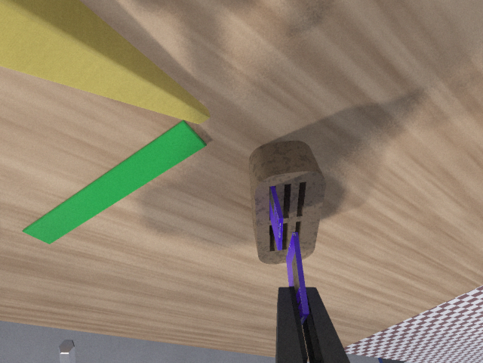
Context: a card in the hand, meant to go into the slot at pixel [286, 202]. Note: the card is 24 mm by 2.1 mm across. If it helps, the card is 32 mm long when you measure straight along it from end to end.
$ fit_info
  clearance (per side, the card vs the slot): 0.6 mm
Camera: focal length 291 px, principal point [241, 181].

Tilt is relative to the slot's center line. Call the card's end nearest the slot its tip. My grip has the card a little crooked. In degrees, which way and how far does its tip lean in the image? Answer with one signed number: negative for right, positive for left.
-8°
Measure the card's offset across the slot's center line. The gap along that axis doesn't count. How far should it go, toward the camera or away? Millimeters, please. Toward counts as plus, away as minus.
+1 mm
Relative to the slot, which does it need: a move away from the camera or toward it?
toward
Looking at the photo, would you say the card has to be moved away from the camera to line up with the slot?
No
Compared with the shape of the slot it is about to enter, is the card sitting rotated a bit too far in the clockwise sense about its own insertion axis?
Yes
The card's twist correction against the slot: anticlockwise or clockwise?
The twist correction is anticlockwise.
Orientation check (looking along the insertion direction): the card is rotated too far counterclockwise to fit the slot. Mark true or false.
False
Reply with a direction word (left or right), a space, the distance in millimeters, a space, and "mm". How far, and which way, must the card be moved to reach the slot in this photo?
right 4 mm
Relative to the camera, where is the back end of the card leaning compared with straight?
Away from the camera
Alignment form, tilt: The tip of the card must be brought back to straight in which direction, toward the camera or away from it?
The tip must be brought back 6° away from the camera.
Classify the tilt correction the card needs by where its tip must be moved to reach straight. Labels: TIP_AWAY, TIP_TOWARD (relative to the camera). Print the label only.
TIP_AWAY
